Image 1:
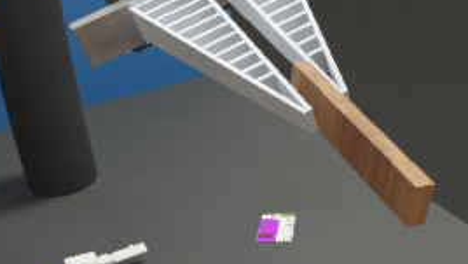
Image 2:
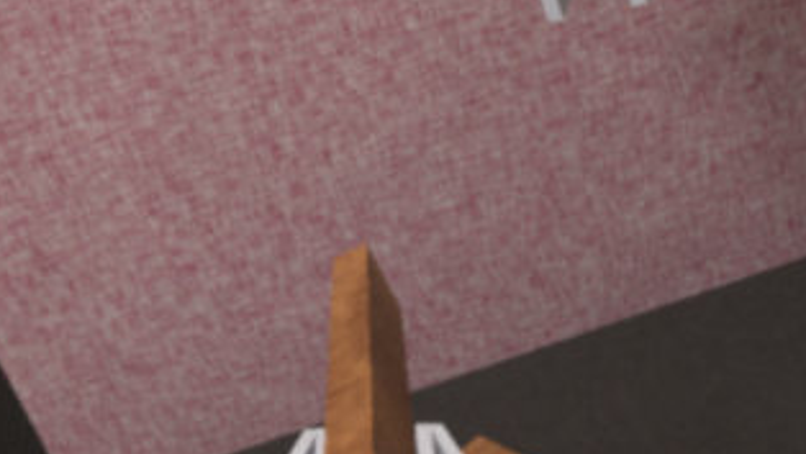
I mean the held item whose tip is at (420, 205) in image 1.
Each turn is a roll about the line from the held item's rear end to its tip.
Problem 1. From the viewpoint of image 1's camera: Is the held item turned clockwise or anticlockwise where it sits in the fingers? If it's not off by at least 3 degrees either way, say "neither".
clockwise
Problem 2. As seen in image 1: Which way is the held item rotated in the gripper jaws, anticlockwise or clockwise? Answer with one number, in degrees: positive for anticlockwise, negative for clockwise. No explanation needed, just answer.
-24.4
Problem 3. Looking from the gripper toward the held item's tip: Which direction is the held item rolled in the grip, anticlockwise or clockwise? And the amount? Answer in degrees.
24.4 degrees anticlockwise
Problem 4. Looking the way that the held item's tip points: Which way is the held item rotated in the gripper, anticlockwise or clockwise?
anticlockwise
